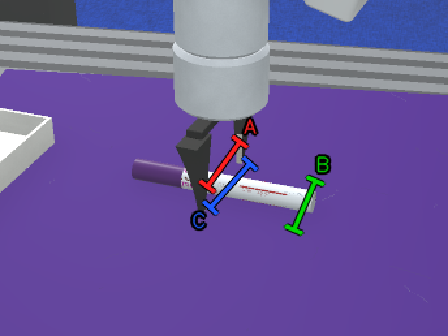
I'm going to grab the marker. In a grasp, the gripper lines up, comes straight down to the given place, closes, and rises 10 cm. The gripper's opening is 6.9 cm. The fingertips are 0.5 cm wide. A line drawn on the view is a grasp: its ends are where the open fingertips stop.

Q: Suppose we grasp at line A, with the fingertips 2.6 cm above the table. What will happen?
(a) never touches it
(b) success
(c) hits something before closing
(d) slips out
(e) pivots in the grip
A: a
